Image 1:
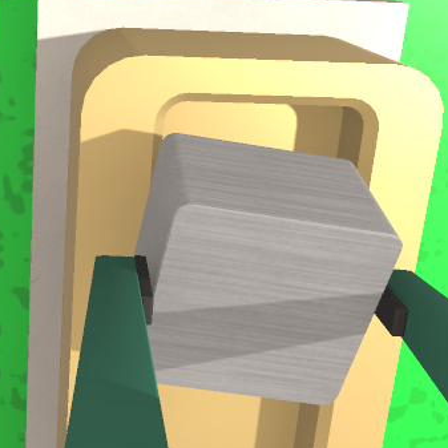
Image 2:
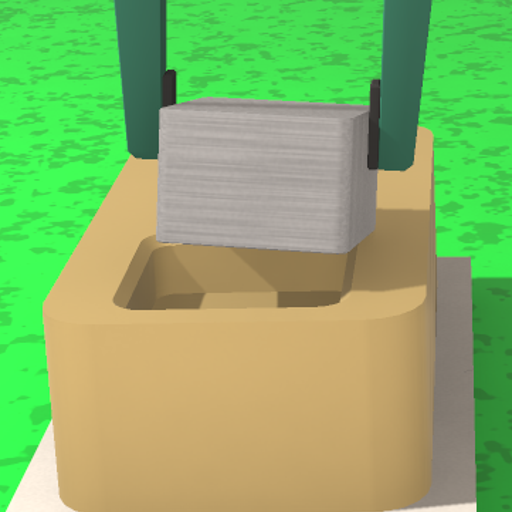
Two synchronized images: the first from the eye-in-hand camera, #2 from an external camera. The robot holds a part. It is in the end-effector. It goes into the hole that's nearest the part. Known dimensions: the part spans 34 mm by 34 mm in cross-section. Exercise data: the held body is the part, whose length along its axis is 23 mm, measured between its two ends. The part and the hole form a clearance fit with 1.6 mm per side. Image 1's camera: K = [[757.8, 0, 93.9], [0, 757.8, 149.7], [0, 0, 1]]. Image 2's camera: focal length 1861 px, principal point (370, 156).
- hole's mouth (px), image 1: (258, 204)
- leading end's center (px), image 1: (236, 228)
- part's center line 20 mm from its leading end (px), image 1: (257, 300)
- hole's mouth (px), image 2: (240, 267)
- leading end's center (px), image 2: (269, 235)
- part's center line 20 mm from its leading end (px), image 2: (273, 124)
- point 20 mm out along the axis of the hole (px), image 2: (234, 160)
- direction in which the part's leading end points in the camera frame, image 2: [-0.04, 0.99, 0.10]
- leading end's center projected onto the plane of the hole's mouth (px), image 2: (271, 260)
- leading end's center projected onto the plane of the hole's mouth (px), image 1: (229, 218)
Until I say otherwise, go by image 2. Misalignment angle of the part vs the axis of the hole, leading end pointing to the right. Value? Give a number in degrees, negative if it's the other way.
-5
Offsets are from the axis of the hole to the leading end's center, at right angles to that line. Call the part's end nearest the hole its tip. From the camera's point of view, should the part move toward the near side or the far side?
Toward the near side.
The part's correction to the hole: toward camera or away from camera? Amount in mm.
Toward camera, 2.3 mm.
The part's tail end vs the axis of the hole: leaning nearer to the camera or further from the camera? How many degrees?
further, 10°
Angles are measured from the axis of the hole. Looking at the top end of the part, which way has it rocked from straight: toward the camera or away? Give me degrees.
Away from the camera, 10°
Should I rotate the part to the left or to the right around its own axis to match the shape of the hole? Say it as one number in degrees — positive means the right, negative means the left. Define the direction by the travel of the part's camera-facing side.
7
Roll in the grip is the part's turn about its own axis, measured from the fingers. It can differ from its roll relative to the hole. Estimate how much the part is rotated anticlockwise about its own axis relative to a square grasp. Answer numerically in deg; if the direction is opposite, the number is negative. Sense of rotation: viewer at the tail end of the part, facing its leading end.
-7
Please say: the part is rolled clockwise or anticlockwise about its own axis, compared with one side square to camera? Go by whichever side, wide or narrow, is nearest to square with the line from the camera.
clockwise
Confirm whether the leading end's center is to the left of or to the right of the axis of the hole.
right
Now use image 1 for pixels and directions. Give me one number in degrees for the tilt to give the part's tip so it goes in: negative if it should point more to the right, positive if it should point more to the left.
+4°
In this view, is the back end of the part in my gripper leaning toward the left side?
Yes
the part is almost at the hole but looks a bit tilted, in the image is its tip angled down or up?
its tip is angled up.
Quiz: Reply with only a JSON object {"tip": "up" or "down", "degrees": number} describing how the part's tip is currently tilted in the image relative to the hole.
{"tip": "up", "degrees": 11}
